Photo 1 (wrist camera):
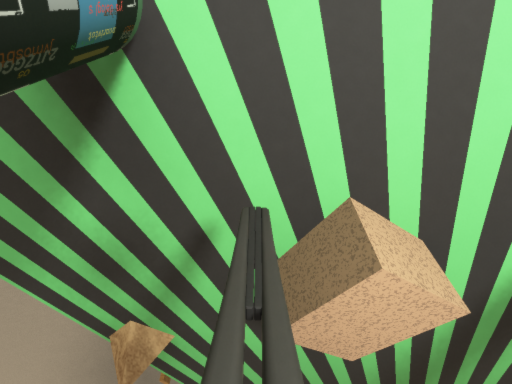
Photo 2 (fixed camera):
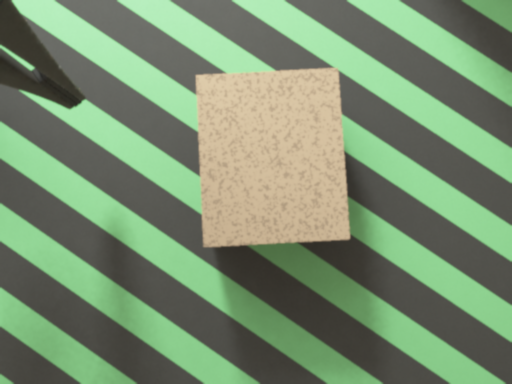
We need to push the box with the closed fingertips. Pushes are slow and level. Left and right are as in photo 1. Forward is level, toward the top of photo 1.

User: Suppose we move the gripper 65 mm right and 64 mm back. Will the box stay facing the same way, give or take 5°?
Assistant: No

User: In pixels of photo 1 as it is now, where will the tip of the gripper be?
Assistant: [368, 296]

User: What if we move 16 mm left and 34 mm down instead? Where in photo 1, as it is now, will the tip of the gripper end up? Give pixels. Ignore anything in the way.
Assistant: [225, 167]

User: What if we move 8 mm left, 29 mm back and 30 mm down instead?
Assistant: [241, 213]
